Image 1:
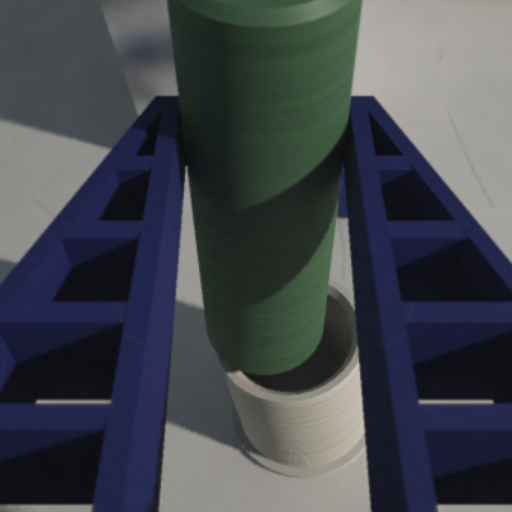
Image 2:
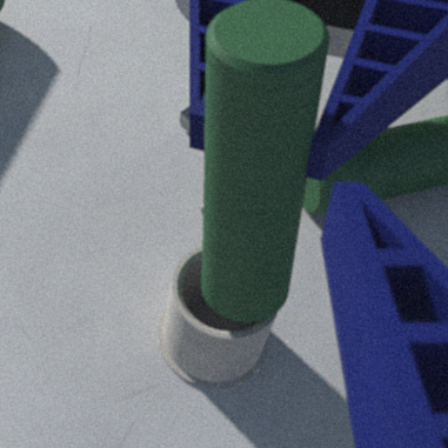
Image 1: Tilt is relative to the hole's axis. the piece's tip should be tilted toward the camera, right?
yes

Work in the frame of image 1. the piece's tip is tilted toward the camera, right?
no

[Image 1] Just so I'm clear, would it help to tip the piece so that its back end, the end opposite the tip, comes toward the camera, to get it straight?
No

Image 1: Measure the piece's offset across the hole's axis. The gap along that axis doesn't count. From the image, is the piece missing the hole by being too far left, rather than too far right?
Yes

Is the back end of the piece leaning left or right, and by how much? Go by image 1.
Right, 7°

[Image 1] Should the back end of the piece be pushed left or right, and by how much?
Left, 7°

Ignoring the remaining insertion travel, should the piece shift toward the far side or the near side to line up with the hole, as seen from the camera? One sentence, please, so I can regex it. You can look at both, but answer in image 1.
It should shift toward the near side.
